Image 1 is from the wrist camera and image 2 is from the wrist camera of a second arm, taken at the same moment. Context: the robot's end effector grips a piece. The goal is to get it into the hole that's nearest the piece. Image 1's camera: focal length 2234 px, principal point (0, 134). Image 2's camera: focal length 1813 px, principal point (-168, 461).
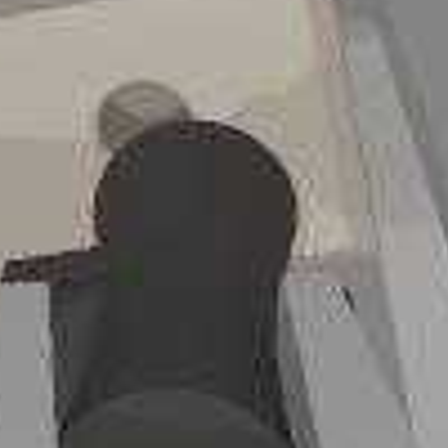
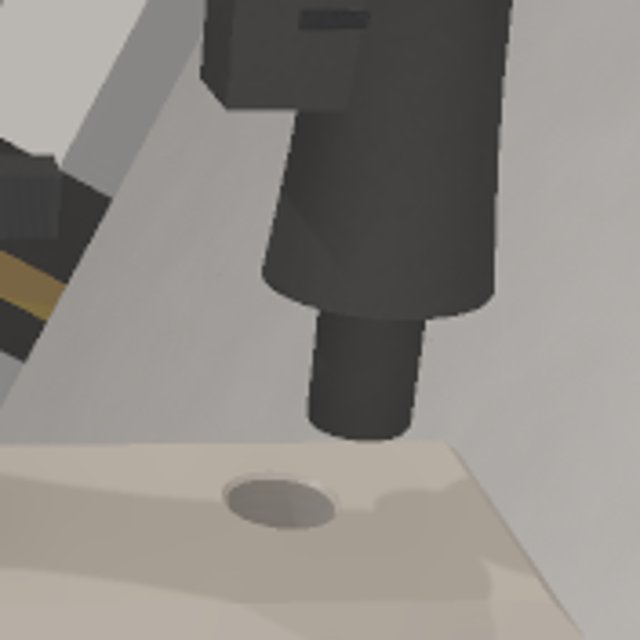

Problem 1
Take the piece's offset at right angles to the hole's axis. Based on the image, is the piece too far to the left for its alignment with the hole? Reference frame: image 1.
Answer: No
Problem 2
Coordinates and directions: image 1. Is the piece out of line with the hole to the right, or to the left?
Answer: right
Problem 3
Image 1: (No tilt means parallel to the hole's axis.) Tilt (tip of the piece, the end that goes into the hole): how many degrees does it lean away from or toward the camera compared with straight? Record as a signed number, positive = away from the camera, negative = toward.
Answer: 3°
